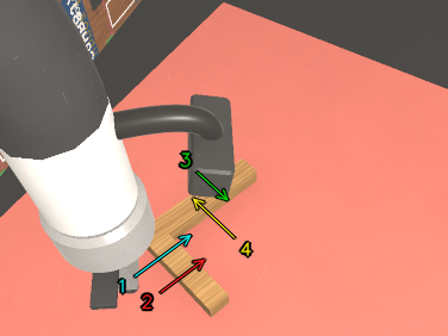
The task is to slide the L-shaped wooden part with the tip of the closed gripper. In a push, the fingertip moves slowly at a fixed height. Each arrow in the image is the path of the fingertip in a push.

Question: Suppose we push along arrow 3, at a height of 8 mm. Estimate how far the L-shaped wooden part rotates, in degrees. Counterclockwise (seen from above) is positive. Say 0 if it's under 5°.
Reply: -21
